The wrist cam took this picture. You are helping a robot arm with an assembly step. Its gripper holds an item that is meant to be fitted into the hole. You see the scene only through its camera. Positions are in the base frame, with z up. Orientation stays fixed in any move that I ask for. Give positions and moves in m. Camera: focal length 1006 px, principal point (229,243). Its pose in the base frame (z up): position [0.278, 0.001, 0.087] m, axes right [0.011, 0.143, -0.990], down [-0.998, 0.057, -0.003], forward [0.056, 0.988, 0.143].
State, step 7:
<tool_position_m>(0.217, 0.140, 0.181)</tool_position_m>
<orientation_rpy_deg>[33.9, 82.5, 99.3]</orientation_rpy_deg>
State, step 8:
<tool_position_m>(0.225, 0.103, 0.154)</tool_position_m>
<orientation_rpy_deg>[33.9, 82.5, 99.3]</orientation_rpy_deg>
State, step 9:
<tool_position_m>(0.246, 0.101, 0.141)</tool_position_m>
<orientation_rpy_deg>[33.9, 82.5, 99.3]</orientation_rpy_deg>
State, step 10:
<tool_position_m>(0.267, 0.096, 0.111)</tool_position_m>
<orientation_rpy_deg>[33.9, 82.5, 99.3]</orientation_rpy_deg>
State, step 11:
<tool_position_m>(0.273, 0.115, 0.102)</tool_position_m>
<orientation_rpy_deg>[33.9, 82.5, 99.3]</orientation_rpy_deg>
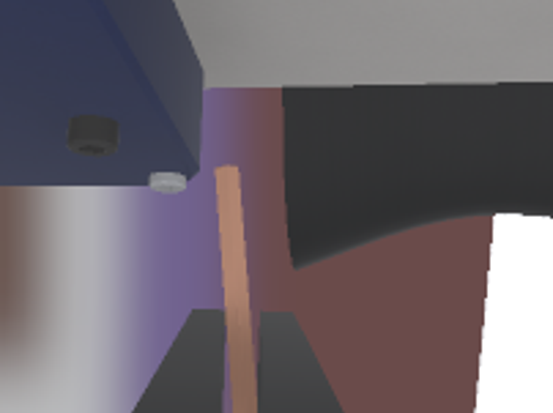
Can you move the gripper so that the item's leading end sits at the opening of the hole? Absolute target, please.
(0.278, 0.132, 0.123)
